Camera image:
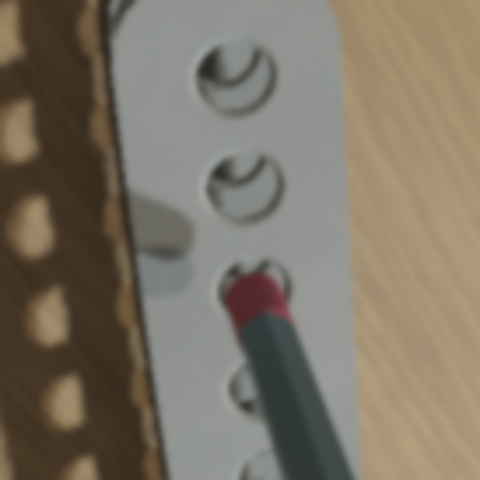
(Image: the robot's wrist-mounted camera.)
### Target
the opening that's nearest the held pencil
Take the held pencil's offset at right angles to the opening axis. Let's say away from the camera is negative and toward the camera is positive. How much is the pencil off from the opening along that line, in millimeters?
+4.1 mm
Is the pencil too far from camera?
No
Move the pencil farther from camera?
Yes
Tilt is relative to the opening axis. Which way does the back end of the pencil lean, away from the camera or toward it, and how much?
Away from the camera, 5.3 degrees.
